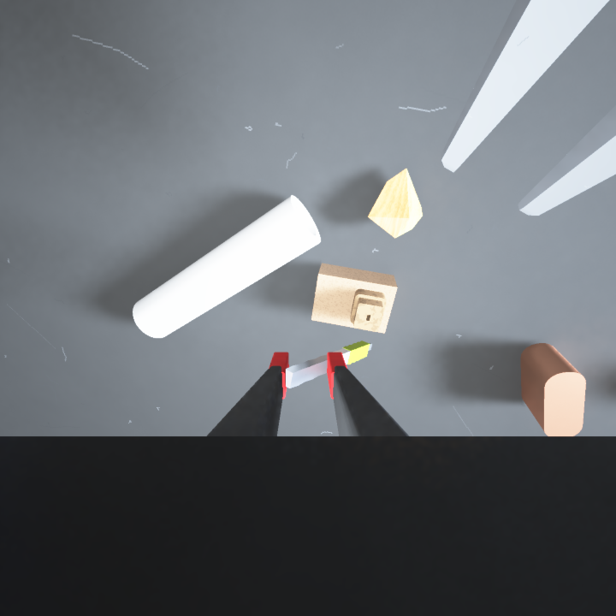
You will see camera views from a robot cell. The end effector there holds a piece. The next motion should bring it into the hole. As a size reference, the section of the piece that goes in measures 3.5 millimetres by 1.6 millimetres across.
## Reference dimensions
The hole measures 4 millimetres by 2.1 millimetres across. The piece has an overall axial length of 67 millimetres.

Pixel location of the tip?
(370, 346)
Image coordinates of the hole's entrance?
(368, 317)
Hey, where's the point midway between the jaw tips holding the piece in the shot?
(308, 362)
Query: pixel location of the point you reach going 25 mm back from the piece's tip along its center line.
(346, 355)
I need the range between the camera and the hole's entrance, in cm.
18.9 cm
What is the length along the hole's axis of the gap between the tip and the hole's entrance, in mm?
27.9 mm
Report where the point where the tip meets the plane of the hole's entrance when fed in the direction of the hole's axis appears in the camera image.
(368, 320)
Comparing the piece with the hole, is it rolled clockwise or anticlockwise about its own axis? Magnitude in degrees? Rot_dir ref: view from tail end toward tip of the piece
Unclear from this view: somewhere between 31.0 deg clockwise and 12.0 deg anticlockwise. I'd look again from closer, or from another side.
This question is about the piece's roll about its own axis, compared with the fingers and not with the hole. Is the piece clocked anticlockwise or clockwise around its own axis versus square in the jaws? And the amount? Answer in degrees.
Unclear from this view: probably between 36.0 deg clockwise and 8.0 deg anticlockwise. I'd look again from closer, or from another side.
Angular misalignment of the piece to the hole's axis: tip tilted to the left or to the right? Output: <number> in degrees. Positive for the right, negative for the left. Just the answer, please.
24.2
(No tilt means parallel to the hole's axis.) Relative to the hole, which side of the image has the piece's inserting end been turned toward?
Right
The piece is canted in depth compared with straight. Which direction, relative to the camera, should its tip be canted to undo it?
Toward the camera
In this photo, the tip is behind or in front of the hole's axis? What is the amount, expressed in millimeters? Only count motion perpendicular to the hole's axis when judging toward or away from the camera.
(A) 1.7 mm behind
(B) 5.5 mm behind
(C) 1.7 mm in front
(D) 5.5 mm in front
A
